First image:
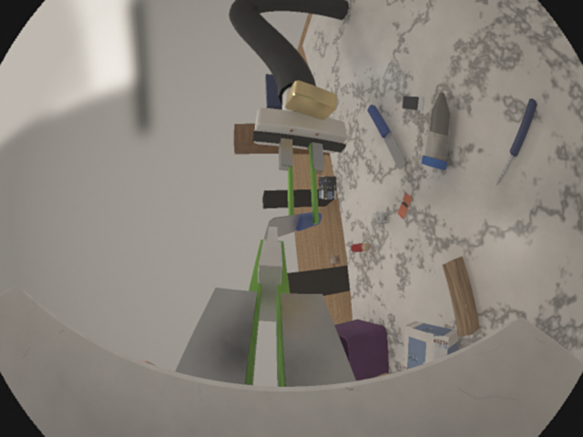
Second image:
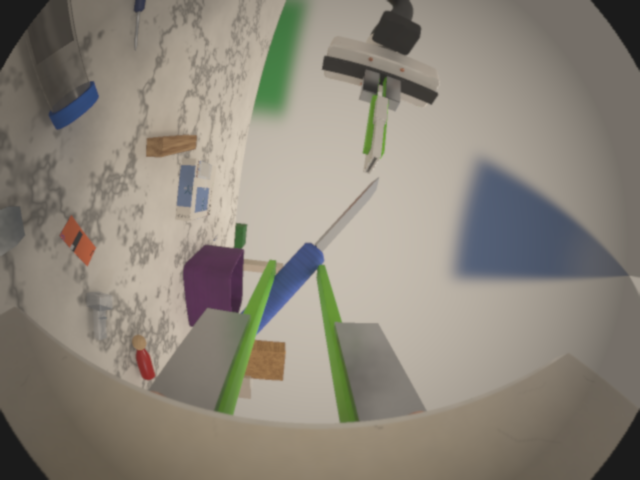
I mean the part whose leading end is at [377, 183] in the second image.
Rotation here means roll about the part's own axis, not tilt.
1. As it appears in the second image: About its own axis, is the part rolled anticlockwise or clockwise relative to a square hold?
Anticlockwise
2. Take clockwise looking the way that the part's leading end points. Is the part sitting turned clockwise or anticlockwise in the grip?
Anticlockwise
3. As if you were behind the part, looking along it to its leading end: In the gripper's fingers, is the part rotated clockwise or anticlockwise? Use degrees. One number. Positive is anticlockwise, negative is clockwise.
+15
